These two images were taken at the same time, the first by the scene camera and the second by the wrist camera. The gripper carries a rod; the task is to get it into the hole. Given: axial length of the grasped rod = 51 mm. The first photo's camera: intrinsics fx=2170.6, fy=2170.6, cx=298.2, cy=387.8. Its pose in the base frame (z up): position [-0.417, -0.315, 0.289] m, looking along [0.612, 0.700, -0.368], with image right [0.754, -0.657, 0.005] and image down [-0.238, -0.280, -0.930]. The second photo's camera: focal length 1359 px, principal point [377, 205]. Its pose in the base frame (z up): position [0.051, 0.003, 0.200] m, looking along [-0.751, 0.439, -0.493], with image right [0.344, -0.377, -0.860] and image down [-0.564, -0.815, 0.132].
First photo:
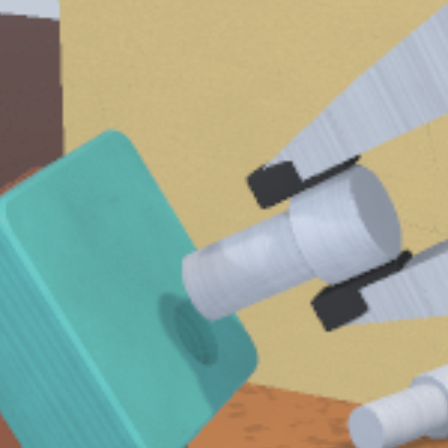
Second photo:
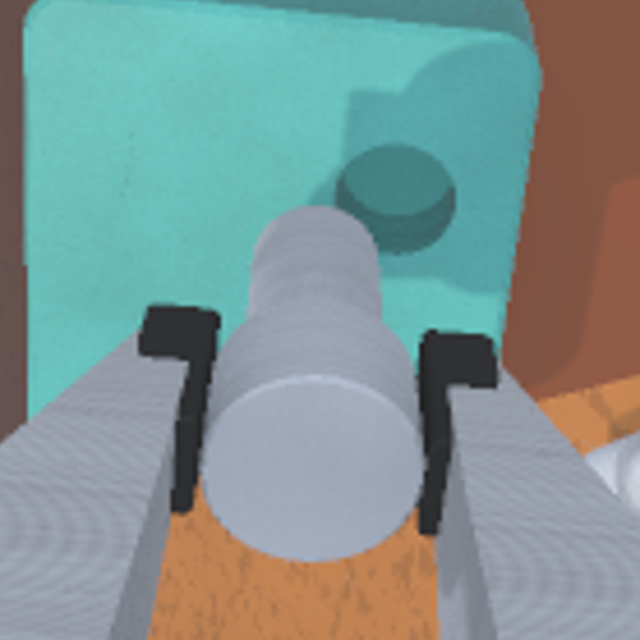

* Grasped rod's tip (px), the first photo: [202, 287]
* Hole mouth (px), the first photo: [196, 333]
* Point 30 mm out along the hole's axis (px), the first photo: [291, 283]
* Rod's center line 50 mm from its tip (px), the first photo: [375, 212]
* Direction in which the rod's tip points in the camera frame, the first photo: [-0.84, 0.34, 0.42]
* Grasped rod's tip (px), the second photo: [315, 262]
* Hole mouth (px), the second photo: [395, 200]
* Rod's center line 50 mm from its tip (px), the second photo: [312, 471]
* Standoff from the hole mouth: 11.2 mm
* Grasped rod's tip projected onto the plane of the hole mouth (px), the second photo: [321, 229]
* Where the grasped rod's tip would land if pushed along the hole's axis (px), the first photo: [166, 306]
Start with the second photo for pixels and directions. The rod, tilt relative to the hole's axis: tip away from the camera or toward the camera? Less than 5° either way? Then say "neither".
neither
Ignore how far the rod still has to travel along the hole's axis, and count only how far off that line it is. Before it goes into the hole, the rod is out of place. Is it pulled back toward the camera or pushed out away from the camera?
Pushed out
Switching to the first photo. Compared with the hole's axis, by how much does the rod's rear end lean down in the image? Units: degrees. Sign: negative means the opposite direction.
4
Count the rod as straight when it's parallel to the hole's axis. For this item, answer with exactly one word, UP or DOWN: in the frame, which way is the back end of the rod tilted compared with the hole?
DOWN
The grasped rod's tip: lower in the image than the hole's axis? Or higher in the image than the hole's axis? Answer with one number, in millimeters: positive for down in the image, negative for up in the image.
-9.6
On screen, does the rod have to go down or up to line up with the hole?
Down
